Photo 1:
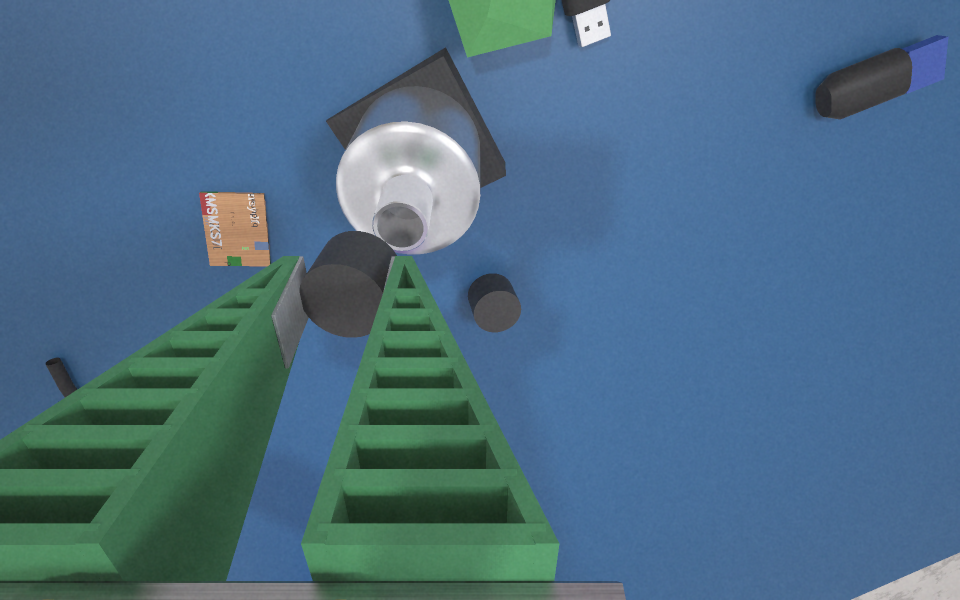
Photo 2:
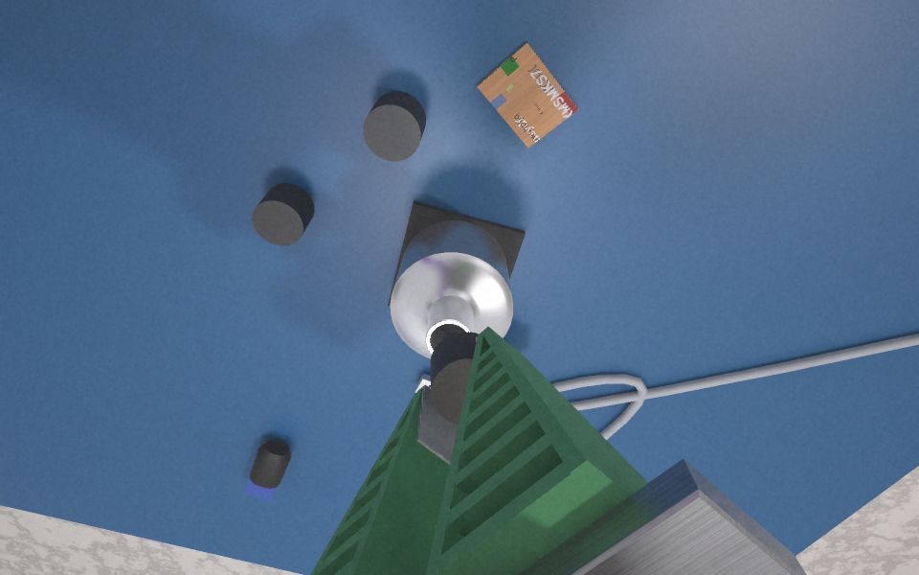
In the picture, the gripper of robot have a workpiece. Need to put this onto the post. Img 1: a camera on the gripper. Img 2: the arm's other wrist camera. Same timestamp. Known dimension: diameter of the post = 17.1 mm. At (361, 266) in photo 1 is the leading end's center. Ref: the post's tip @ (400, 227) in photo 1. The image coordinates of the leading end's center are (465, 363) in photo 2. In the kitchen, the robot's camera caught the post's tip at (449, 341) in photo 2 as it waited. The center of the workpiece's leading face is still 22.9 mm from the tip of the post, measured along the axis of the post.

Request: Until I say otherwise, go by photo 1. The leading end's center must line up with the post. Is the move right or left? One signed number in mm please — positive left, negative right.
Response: -7.6
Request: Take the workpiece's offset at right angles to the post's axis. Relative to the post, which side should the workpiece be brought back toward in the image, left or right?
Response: Right
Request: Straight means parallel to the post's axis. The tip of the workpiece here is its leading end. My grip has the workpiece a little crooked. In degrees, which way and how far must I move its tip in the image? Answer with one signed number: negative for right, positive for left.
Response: 5.8°
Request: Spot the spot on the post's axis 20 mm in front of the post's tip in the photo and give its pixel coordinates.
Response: (392, 262)
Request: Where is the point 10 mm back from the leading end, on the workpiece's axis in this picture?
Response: (351, 286)
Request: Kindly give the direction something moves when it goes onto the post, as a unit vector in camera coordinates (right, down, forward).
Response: [0.00, -0.58, 0.81]
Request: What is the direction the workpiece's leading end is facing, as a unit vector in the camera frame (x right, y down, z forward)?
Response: [0.10, -0.56, 0.82]
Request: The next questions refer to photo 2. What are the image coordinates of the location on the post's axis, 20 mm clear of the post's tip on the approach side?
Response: (447, 372)
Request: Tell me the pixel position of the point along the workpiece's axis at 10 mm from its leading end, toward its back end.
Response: (467, 379)
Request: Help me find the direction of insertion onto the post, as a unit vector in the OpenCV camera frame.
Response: [0.02, -0.41, 0.91]
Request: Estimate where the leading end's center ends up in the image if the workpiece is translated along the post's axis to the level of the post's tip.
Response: (465, 327)
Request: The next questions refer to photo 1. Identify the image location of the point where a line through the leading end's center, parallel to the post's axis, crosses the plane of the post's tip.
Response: (374, 225)
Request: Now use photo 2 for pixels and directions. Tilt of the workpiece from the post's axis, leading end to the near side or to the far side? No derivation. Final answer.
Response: far side
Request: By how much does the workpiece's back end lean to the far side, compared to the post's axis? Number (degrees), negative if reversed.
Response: -3.8
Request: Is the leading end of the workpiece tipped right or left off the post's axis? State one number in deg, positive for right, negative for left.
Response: -4.5
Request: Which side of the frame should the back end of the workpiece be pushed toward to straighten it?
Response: Left
